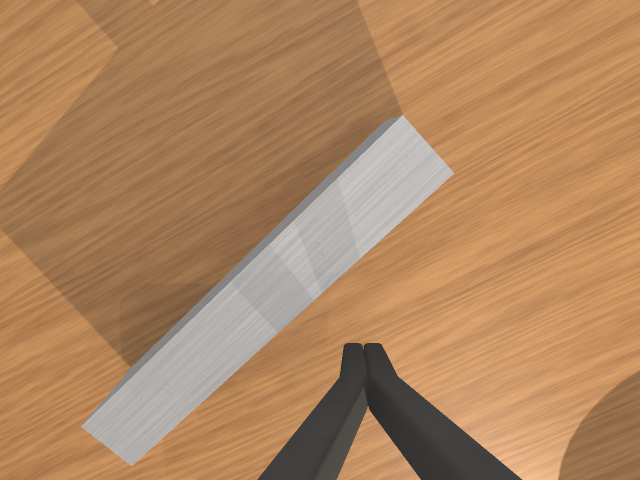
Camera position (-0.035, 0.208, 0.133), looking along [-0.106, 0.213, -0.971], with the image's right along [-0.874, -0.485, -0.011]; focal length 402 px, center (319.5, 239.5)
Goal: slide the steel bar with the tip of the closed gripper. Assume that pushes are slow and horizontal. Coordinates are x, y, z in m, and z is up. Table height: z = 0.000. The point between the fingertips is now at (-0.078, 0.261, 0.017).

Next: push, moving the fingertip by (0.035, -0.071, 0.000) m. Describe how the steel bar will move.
It slides, and turns counterclockwise by about 20° (seen from above).
